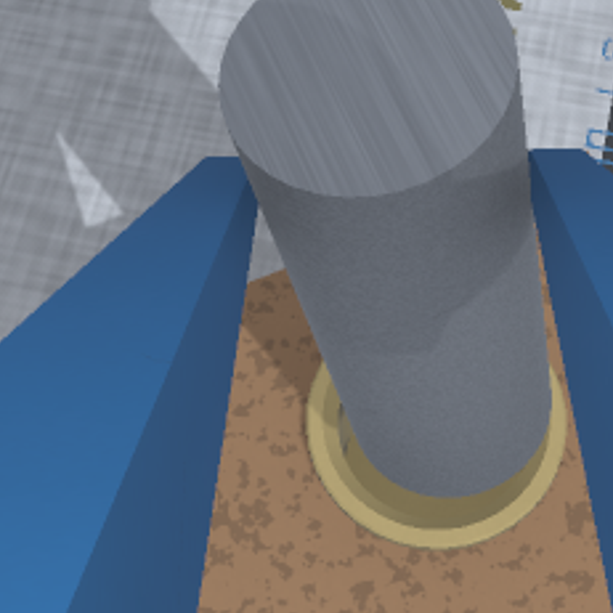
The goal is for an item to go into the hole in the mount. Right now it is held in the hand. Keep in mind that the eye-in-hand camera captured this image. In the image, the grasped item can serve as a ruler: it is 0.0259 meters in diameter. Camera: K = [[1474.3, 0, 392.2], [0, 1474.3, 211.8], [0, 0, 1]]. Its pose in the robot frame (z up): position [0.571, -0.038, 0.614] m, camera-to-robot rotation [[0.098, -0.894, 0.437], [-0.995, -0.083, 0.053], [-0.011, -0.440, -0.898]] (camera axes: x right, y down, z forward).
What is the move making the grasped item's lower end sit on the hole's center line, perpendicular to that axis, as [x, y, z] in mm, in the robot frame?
[1.7, 1.8, 0.0]
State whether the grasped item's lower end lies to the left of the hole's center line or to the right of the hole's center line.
Right
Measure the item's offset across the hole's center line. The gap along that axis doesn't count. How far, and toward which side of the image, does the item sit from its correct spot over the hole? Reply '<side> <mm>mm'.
right 2mm
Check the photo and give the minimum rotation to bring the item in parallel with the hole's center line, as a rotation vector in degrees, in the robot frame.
[7, -3, 0]
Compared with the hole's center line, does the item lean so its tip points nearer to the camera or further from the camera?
Nearer
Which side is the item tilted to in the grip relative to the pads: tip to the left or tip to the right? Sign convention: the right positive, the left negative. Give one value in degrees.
7
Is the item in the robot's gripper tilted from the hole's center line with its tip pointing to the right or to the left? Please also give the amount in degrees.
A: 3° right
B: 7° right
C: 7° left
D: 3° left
B
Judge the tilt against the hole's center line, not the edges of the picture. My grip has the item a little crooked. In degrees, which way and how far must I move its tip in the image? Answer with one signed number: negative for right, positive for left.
7°
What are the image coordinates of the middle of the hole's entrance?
(436, 416)
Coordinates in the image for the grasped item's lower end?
(450, 400)
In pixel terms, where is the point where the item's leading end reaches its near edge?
(444, 497)
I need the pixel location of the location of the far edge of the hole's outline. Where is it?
(441, 324)
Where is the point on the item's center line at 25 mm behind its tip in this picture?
(428, 314)
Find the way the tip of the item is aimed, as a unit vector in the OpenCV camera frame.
[0.13, 0.50, 0.86]
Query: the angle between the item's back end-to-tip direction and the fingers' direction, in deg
52
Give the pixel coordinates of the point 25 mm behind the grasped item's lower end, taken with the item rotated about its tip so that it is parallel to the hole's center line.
(455, 328)
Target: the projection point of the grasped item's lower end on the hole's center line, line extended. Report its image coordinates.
(437, 386)
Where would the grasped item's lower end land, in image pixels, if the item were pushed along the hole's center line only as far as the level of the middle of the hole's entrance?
(448, 430)
